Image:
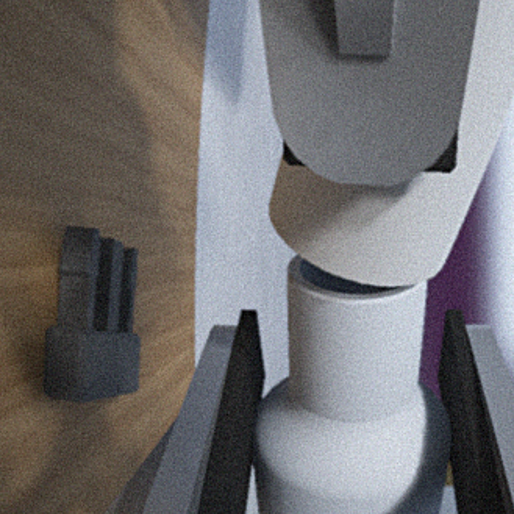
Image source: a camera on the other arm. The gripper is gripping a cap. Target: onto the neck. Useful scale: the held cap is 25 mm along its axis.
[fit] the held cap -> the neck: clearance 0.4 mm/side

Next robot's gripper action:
Tilt the cap's rear end 15° to the left and 9° away from the viewer, pivoting on its leading end. Then push it straight on.
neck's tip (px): [357, 266]
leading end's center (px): [358, 228]
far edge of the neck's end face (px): [357, 239]
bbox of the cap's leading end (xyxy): [268, 180, 443, 288]
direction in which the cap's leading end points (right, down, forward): [-0.28, 0.88, 0.40]
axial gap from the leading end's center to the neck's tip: 4.1 mm
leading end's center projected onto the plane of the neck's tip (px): [356, 268]
